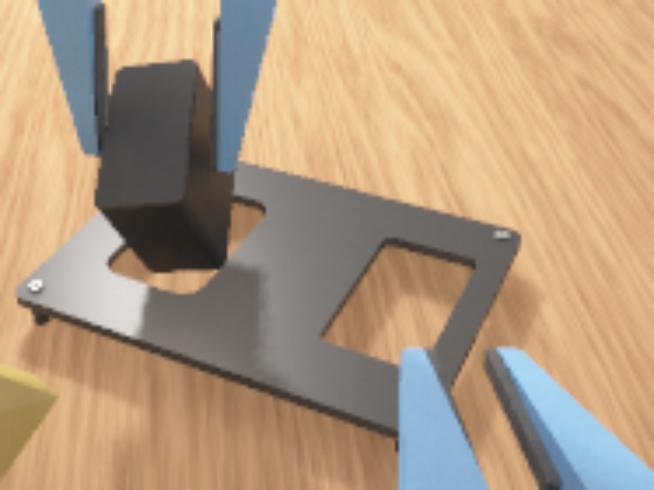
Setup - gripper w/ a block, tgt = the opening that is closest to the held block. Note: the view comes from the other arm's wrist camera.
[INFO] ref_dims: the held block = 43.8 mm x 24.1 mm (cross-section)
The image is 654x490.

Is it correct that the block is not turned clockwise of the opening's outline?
Yes

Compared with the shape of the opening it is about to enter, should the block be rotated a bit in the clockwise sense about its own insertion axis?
Yes

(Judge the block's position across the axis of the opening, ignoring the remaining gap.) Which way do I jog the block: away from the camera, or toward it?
away

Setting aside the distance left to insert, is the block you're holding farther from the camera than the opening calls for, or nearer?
Nearer

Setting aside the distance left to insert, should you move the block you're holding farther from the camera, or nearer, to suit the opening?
Farther

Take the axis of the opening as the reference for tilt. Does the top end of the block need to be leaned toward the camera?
No

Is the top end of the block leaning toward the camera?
Yes

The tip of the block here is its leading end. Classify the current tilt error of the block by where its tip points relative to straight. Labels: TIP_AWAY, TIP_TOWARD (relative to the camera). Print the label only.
TIP_AWAY

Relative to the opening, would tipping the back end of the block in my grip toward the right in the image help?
Yes

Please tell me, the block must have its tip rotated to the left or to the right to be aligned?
To the left.

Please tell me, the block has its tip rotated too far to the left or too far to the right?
Too far to the right.

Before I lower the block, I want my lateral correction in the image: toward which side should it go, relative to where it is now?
The left.

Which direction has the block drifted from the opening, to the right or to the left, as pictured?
It has drifted to the right.

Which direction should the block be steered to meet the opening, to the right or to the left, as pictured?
It should be steered to the left.
